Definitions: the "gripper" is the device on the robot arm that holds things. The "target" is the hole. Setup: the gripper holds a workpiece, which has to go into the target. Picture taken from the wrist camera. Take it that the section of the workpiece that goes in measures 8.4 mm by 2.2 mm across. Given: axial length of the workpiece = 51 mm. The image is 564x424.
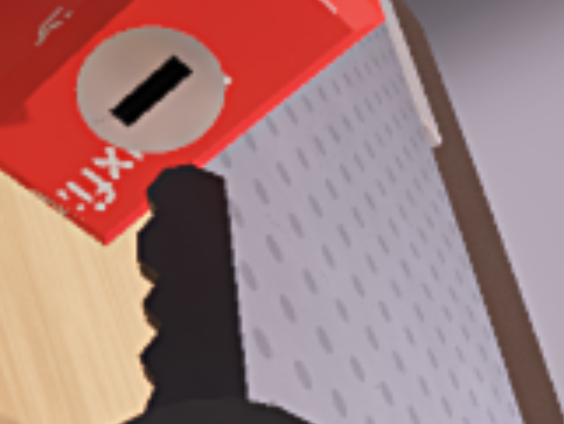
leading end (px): [179, 175]
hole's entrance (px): [150, 91]
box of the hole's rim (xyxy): [108, 54, 194, 127]
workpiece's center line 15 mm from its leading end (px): [184, 281]
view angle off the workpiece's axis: 35 degrees
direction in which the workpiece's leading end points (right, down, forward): [-0.10, -0.69, 0.72]

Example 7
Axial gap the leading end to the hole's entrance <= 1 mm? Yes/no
no
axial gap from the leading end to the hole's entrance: 9.8 mm

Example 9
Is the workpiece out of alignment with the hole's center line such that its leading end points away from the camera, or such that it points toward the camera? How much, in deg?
0 degrees

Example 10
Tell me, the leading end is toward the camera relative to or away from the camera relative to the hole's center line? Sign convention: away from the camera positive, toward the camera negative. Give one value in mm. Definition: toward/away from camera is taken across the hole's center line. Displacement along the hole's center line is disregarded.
+3.1

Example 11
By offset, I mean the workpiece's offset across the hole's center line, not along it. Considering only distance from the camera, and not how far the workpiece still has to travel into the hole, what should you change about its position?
Move it closer to the camera

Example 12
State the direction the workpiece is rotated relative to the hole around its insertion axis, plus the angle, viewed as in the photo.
clockwise, 35°
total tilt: 0 degrees
